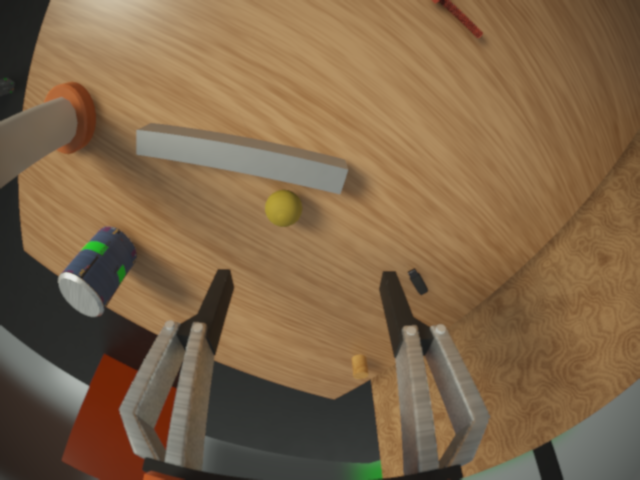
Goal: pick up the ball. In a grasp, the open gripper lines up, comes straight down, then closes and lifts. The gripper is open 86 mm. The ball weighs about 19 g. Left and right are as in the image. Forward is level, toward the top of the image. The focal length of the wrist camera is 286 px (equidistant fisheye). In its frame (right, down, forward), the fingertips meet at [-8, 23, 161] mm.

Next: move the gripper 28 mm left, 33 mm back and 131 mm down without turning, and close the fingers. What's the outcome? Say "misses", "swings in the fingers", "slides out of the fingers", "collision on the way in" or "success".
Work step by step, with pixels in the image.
Open fingertips: [242, 215] and [325, 216]
Their height above the table: 34 mm
Way in: clear.
The fingers overlap it by 5 mm from their tips.
They meet a corner or a slope.
That's too steep for friction to hold.
Answer: slides out of the fingers
